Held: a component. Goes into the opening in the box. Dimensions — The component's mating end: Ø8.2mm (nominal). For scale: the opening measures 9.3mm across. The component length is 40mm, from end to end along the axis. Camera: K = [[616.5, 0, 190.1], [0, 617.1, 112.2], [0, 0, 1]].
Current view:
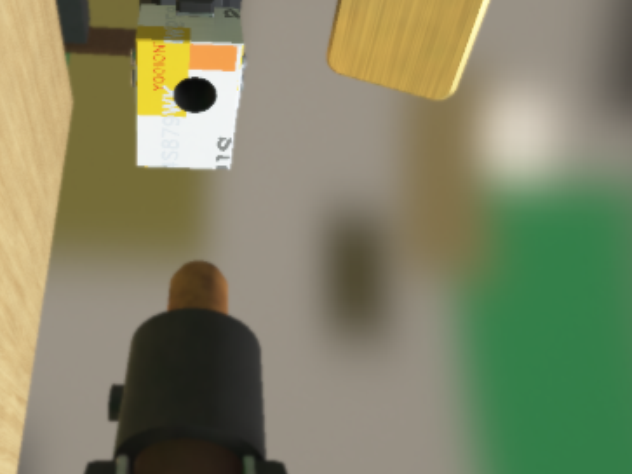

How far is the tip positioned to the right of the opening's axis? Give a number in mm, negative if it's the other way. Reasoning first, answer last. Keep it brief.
Tip at (199, 276), opening at (195, 95)
Gap along the axis ≈ 53.4 mm
Pushed straight in, it lands at (197, 71)
Its miss has a component of 2.9 px right
Scale that way ≈ 4.65 px/mm
Offset = 2.9 / 4.65 = 0.6 mm
Answer: 0.6

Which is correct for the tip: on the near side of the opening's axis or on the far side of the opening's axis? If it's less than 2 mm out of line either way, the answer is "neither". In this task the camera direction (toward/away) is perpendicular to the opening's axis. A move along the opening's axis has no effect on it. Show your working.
Tip at (199, 276), opening at (195, 95)
Gap along the axis ≈ 53.4 mm
Pushed straight in, it lands at (197, 71)
Its miss has a component of 23.5 px to the near side
Scale that way ≈ 3.86 px/mm
Offset = 23.5 / 3.86 = 6.1 mm
Answer: near side

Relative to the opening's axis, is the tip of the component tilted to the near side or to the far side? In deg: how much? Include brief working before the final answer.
If it were straight, the component would be seen about 52° from end-on
It's seen about 47° from end-on
Its rear end leans 52 - 47 = 5° to the near side, so its tip points to the far side
Answer: 5° to the far side
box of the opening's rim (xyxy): [173, 77, 216, 112]
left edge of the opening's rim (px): (173, 95)
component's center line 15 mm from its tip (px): (194, 369)
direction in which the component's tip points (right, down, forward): [0.05, -0.54, 0.84]
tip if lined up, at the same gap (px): (195, 302)
